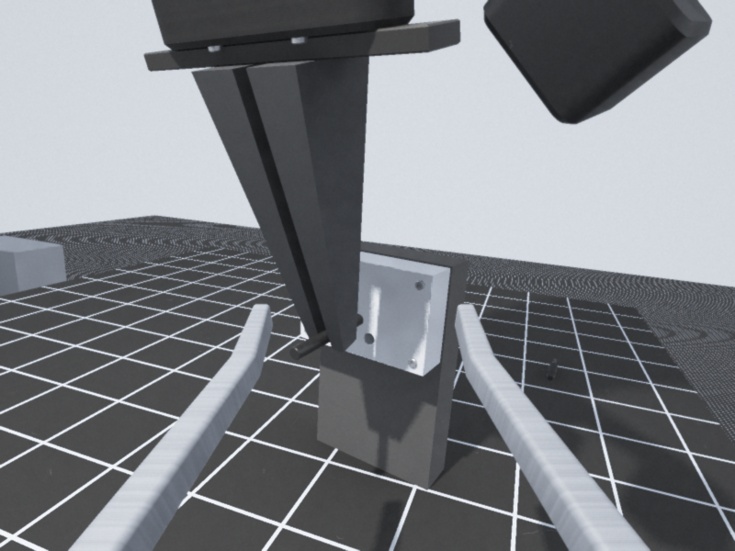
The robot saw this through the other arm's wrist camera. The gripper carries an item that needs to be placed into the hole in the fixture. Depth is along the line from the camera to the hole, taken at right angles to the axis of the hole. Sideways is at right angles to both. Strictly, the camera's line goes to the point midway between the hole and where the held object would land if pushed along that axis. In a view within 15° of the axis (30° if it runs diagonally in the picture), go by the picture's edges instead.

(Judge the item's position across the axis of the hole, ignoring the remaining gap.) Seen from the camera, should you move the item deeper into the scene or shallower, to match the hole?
Deeper
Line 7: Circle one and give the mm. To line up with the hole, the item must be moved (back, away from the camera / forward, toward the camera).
Back, away from the camera, 7.5 mm
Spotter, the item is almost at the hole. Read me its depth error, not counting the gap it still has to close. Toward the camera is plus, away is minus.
+7.5 mm
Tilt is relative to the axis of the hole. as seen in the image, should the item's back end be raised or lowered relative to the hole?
it should be raised.
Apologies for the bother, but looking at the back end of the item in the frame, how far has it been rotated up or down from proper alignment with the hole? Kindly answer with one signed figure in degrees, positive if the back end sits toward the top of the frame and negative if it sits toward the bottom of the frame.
-2.2°
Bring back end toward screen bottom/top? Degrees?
Toward screen top, 2.2°
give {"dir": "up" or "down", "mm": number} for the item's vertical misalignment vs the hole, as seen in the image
{"dir": "up", "mm": 10.6}
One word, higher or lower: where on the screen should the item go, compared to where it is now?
lower
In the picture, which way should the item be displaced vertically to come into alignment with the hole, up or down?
Down
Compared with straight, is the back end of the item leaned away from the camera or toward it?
Away from the camera
